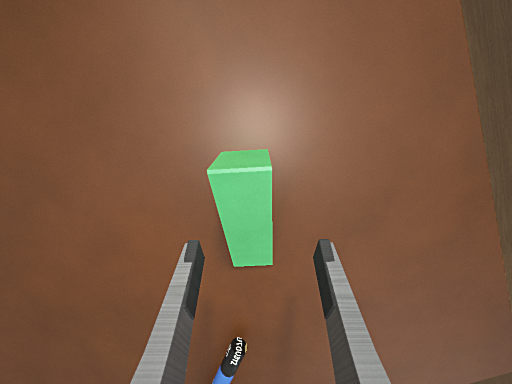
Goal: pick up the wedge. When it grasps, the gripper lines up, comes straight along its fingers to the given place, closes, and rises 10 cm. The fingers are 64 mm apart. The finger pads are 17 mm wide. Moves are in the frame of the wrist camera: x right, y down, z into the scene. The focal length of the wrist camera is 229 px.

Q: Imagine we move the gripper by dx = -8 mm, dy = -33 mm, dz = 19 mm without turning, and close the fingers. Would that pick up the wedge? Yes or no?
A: Yes
